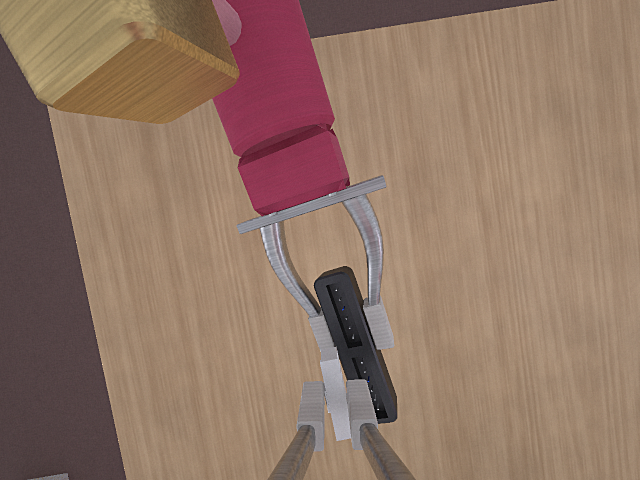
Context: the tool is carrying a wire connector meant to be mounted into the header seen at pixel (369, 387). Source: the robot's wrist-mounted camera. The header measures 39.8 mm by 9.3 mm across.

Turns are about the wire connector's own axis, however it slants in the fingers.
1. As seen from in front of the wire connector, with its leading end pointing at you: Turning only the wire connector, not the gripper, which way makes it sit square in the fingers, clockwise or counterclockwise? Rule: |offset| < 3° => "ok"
Counterclockwise

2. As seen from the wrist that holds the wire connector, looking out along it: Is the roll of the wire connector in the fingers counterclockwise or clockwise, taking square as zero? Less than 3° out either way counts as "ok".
Counterclockwise

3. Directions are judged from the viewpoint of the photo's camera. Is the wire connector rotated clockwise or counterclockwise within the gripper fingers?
Counterclockwise
